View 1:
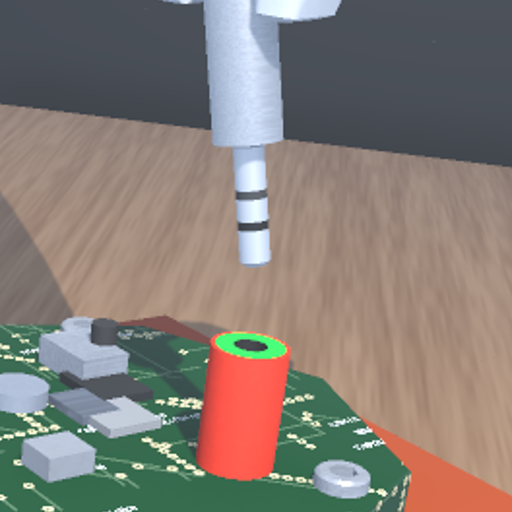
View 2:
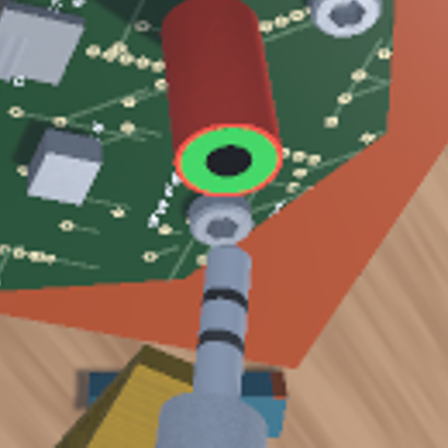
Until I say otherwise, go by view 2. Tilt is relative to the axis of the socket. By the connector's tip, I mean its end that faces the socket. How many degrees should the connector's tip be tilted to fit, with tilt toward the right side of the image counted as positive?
-12°

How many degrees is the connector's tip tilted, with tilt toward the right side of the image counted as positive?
12°

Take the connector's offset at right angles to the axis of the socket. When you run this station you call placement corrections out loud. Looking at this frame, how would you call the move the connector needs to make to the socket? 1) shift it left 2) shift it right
2

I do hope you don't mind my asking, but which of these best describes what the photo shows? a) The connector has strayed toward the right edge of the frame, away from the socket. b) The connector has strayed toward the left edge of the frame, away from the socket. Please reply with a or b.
b

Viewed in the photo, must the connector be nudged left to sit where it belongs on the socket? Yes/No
No
